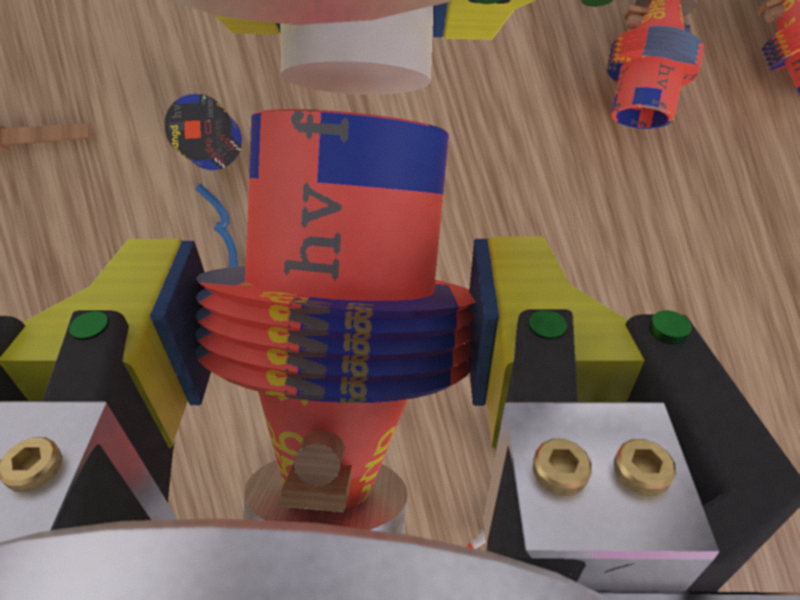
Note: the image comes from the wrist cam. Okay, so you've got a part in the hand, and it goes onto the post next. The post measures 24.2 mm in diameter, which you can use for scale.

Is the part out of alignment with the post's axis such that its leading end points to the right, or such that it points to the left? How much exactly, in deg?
3° right
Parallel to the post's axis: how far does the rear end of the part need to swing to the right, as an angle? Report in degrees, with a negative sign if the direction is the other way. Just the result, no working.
3
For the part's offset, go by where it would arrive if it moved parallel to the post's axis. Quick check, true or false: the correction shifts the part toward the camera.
False
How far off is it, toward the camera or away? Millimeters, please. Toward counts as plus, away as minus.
+6.5 mm
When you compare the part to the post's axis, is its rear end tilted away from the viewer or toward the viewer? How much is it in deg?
1° away
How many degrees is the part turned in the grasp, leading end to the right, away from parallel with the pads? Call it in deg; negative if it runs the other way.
5
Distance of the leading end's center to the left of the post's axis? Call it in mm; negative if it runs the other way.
0.6
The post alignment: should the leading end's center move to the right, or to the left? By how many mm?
0.6 mm right
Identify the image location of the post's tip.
[356, 79]
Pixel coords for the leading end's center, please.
[351, 125]
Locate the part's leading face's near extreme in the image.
[351, 111]
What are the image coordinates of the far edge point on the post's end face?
[355, 94]
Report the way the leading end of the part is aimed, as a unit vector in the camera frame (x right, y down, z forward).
[0.08, -0.98, -0.18]
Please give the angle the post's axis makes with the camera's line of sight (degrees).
78
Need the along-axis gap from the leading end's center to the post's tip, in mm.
8.1
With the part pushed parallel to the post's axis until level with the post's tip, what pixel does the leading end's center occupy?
[352, 70]
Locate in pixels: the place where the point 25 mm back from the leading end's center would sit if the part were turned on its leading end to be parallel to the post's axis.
[348, 286]
